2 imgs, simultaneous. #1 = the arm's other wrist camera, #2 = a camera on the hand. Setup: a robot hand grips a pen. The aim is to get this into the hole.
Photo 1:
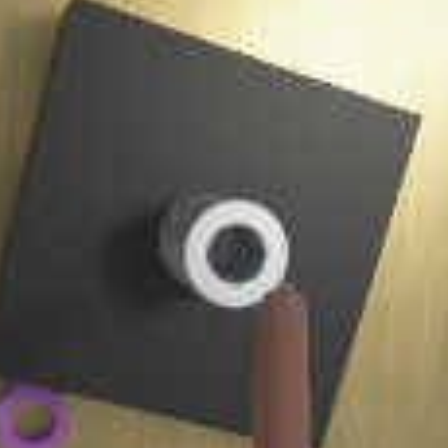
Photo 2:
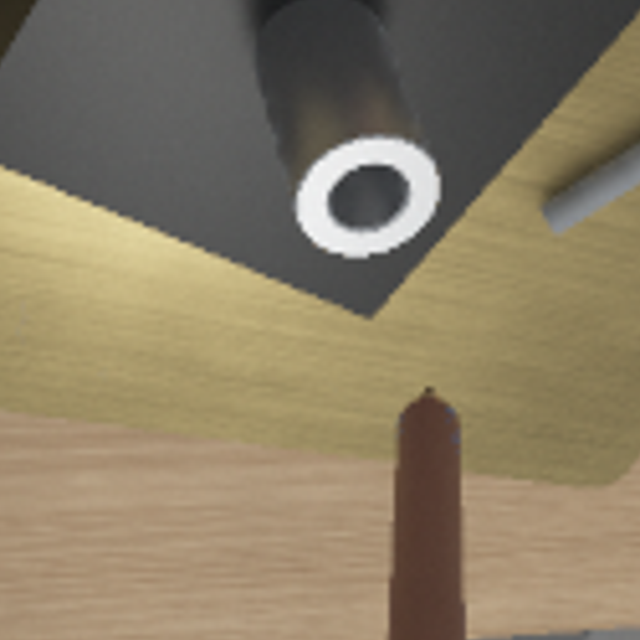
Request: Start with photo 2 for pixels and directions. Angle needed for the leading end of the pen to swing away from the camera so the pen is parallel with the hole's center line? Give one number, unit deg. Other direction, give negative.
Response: -23
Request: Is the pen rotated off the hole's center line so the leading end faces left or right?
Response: right
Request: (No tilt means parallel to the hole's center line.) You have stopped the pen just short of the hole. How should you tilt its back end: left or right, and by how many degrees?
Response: Right, 9°
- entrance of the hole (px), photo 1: [237, 254]
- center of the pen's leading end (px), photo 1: [282, 281]
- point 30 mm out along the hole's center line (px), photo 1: [269, 268]
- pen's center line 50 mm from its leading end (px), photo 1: [281, 433]
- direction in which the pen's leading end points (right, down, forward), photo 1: [0.01, -0.54, 0.84]
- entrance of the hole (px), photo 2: [368, 199]
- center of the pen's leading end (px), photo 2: [429, 389]
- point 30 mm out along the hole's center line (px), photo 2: [412, 330]
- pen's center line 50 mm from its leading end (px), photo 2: [427, 589]
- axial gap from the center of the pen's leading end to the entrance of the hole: 42.9 mm
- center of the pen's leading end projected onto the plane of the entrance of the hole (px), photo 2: [364, 195]
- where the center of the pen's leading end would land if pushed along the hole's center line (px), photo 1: [234, 259]
